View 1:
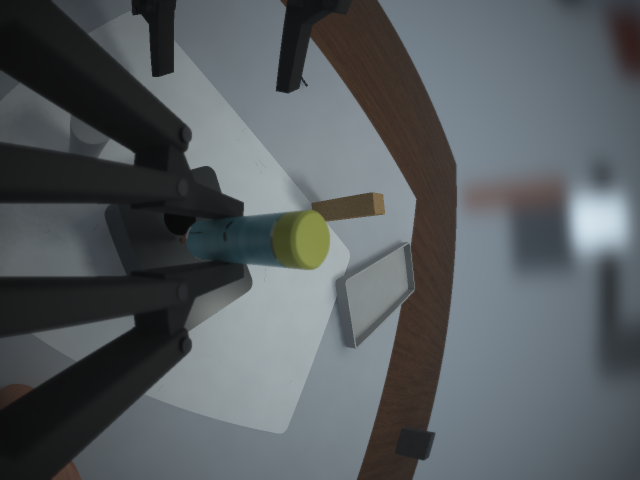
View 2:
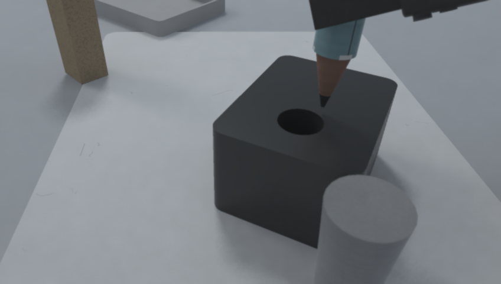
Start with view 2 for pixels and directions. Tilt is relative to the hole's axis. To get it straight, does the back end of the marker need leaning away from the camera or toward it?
Toward the camera
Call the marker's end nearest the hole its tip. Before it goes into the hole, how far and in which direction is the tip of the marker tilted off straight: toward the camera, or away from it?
3° toward the camera
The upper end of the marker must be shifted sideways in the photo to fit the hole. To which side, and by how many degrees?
Left, 2°
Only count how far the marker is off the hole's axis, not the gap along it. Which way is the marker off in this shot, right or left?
It's off to the right.
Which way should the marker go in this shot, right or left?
It should go left.
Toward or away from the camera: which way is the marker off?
Away from the camera
